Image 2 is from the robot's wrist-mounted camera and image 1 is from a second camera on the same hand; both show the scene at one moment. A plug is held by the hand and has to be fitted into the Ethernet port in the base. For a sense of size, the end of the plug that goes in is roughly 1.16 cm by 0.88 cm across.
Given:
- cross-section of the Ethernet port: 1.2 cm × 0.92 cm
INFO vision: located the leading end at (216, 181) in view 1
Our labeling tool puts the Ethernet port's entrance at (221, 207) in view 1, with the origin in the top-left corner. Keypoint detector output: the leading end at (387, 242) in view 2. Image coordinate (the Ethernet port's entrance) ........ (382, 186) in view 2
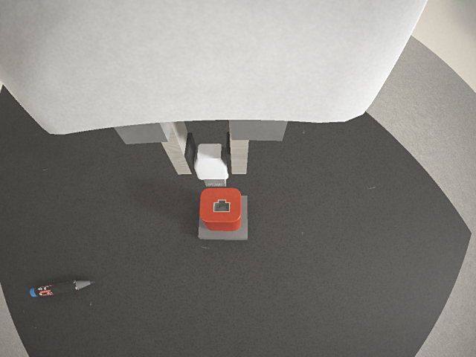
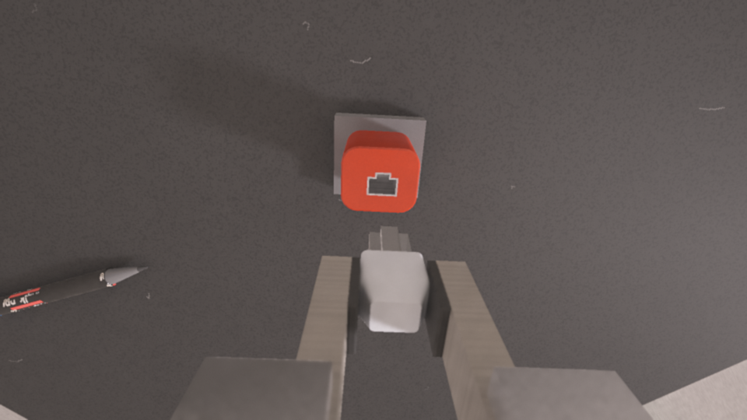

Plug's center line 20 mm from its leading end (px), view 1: (212, 165)
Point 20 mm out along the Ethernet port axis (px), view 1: (219, 198)
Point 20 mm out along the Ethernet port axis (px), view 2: (383, 204)
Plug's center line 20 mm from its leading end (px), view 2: (391, 280)
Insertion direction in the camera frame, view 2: [-0.01, -0.40, 0.92]
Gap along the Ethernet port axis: 50 mm
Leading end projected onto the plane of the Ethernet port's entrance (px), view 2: (382, 186)
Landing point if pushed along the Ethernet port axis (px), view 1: (221, 207)
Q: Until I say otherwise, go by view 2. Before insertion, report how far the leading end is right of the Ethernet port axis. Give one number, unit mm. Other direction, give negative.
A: 0
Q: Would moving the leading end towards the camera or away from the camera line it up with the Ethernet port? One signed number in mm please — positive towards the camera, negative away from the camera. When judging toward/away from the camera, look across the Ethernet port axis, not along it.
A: 0
